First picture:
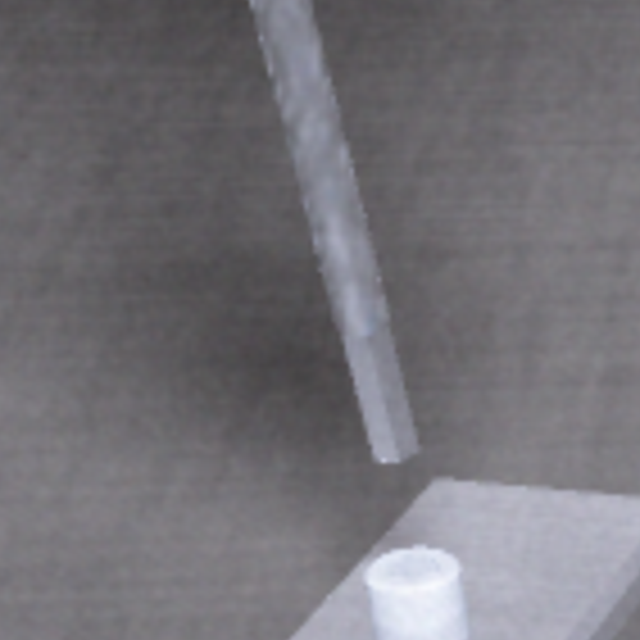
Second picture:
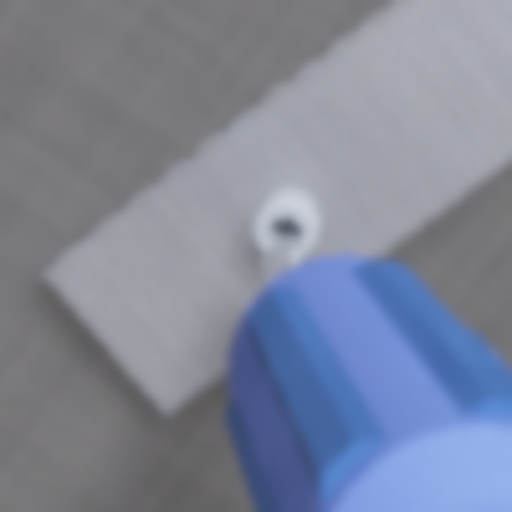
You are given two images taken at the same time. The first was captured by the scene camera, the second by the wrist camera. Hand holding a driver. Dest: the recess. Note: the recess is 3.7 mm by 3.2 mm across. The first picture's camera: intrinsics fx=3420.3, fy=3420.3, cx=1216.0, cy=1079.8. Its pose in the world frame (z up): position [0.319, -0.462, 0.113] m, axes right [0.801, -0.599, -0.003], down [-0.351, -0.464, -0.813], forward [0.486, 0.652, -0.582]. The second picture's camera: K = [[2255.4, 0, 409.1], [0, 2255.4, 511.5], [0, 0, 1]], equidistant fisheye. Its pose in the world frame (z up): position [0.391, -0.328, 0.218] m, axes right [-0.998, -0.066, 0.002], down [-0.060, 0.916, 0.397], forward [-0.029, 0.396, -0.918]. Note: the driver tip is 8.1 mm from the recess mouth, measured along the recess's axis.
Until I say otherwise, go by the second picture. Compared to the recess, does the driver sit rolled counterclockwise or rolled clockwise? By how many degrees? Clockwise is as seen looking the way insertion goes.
Unclear from this view: somewhere between 26 degrees clockwise and 9 degrees counterclockwise. I'd look again from closer, or from another side.

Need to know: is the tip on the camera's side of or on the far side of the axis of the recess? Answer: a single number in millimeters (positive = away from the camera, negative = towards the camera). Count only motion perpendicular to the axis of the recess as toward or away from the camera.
0.5

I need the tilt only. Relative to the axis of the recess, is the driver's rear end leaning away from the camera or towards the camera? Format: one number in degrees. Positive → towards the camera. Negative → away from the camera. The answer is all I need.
9

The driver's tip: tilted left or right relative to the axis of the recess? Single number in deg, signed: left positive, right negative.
7

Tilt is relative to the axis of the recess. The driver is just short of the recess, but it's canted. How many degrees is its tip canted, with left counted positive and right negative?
+7°

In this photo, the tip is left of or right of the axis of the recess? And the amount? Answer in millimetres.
0.3 mm left
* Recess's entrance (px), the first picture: (411, 566)
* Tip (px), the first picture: (396, 450)
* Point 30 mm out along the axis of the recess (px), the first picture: (343, 125)
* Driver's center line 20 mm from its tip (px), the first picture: (327, 182)
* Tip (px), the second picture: (277, 260)
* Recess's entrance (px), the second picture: (285, 232)
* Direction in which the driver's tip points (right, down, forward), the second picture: [-0.16, -0.27, 0.95]
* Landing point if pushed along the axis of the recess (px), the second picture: (281, 236)
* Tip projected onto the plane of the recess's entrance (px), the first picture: (413, 562)

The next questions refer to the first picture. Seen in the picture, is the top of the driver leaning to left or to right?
left

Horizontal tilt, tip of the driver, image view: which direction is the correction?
Left
